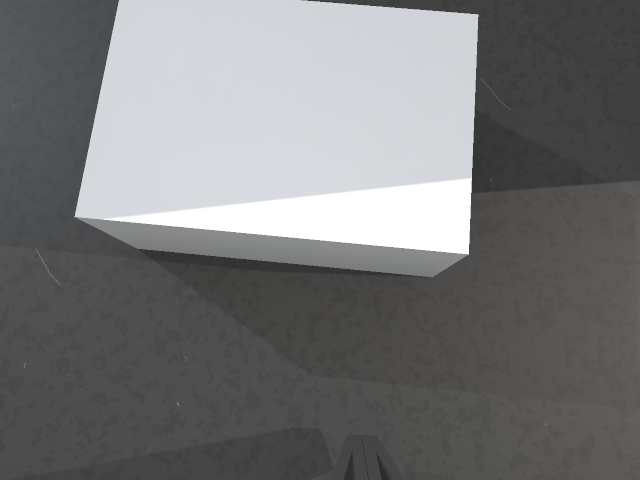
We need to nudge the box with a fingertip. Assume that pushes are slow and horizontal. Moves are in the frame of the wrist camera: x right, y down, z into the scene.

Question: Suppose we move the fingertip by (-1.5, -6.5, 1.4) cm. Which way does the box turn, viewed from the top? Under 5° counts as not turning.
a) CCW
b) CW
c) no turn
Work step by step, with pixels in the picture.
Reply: The push goes from (360, 455) to (304, 214).
In the picture, it goes mostly up.
The center of mass is at (290, 143). Projected to the push's height, it's at (292, 156).
The push's line passes through the center of mass.
Pushing up, through the center of mass, slides it with almost no turn.
Answer: c
